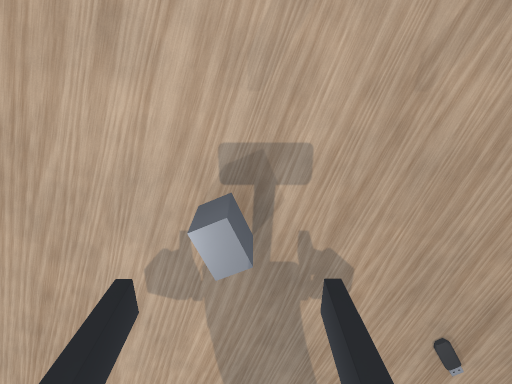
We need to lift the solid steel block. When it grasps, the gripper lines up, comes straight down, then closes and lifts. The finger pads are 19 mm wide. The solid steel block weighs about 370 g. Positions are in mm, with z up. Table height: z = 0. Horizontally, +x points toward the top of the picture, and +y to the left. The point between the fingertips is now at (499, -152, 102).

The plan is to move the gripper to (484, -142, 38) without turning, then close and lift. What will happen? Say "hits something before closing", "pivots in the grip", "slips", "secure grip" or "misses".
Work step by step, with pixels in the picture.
Open fingertips: (159, 246) and (282, 246)
Their height above the table: 38 mm
Way in: clear.
The fingers overlap it by 4 mm from their tips.
Width at the pads: 36 mm
Once gripped, the pads press on it head-on.
Weight: about 370 g
Center of mass: (223, 234), 2 mm horizontally from the middle of where it's gripped
The pads can hold that.
Answer: secure grip

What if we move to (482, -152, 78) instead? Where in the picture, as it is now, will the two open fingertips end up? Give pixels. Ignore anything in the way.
(157, 289) and (309, 288)

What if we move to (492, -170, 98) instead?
(179, 302) and (356, 301)
